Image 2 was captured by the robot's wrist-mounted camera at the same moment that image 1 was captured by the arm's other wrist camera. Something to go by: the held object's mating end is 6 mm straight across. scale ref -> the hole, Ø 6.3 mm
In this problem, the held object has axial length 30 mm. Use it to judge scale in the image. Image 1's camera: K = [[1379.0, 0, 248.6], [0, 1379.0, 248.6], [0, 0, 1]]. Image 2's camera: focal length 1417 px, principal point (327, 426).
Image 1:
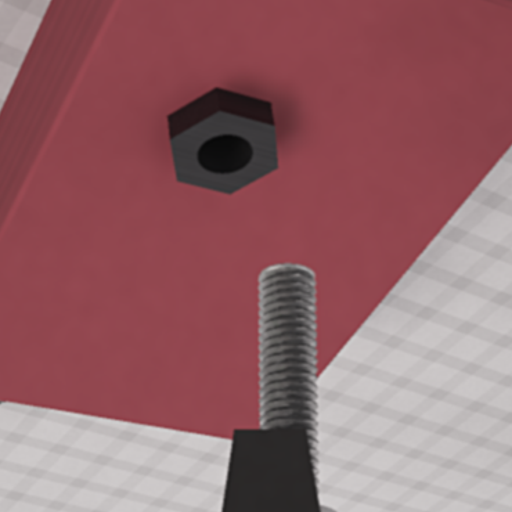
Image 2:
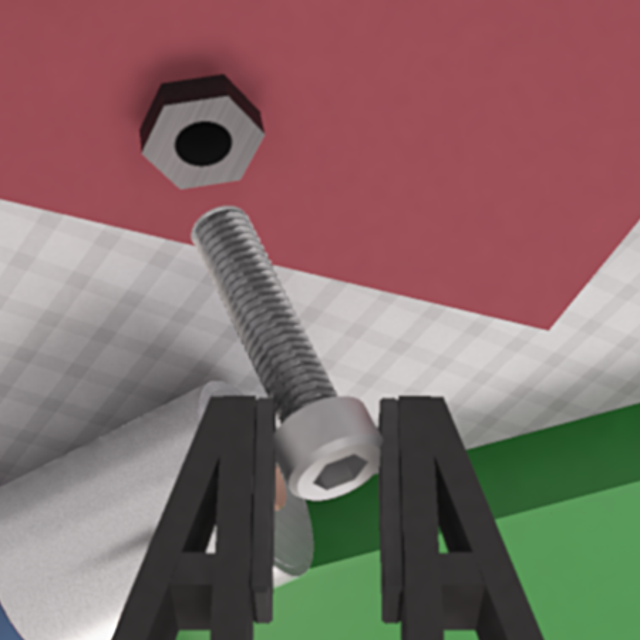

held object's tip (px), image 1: (287, 274)
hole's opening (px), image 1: (225, 154)
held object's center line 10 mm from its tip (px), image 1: (288, 364)
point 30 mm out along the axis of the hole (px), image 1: (253, 373)
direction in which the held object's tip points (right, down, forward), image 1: [0.00, -0.90, 0.44]
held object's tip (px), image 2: (218, 225)
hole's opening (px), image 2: (203, 144)
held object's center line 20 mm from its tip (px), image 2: (295, 382)
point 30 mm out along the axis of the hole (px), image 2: (236, 347)
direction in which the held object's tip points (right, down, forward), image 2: [-0.39, -0.78, 0.49]
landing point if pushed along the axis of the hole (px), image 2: (199, 109)
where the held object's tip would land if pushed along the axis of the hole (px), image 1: (267, 150)
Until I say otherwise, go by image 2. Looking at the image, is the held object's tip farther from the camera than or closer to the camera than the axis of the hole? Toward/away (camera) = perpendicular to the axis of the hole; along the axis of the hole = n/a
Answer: closer
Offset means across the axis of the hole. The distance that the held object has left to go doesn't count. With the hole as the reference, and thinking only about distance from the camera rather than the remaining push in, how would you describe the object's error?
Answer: Closer to the camera than the target
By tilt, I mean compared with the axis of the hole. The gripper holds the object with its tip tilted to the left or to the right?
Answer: The tip is tilted to the left.
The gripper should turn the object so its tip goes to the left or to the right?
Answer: So the tip goes to the right.
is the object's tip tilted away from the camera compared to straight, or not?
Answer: no
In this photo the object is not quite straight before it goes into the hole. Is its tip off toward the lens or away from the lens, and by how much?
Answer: Toward the lens, 7°
